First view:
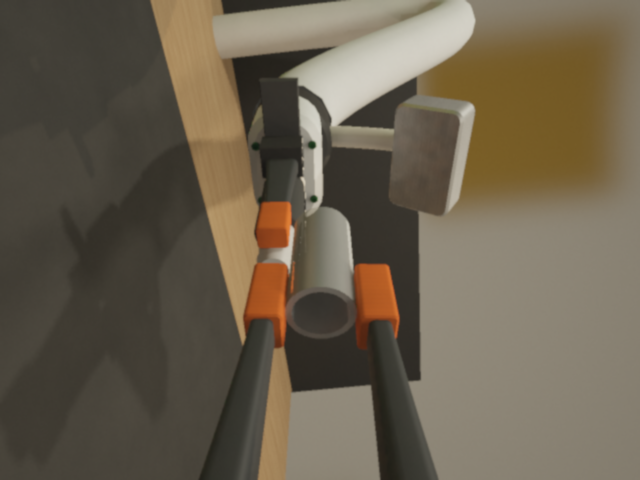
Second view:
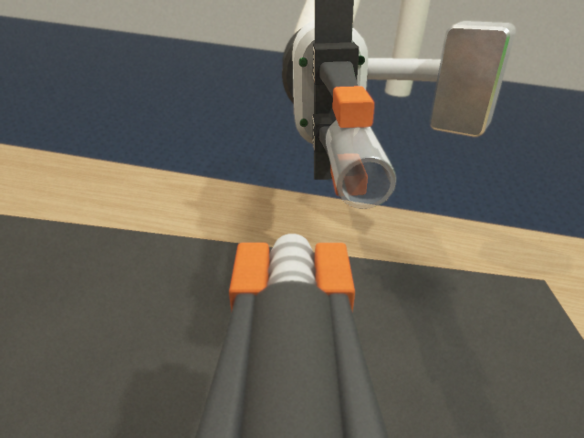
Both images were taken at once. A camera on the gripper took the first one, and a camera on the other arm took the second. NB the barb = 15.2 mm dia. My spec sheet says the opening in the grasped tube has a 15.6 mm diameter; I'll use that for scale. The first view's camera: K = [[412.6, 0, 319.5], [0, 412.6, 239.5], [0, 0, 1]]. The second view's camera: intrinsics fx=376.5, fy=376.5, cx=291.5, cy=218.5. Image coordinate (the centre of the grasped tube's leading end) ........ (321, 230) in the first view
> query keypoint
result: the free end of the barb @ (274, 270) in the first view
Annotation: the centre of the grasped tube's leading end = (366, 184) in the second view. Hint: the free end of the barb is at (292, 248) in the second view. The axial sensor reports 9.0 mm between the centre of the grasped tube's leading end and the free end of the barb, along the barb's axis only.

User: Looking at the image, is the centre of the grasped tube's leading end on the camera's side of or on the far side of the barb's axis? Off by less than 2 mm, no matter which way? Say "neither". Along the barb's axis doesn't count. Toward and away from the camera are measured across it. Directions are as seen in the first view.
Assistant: Camera's side

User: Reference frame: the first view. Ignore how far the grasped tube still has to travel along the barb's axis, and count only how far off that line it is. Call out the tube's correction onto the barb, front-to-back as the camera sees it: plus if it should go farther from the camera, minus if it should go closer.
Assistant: +26 mm

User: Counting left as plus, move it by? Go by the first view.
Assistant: 17 mm

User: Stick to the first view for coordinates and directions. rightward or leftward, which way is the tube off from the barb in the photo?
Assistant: rightward

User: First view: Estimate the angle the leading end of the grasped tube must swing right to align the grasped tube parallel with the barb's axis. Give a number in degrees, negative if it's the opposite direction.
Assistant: -1

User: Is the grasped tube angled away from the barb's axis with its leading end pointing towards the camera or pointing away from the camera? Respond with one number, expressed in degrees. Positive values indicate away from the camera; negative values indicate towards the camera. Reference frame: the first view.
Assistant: -1

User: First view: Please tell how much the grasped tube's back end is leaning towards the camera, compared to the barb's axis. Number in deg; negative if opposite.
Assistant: -1
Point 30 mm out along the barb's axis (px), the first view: (267, 325)
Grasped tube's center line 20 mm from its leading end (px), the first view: (321, 266)
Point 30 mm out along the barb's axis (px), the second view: (292, 200)
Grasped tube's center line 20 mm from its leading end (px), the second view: (356, 158)
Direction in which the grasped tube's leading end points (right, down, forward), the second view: [0.02, 0.54, -0.84]
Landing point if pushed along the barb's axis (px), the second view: (371, 198)
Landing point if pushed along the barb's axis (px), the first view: (321, 217)

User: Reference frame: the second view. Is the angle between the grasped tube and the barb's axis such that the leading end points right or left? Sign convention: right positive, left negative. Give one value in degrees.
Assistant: +1
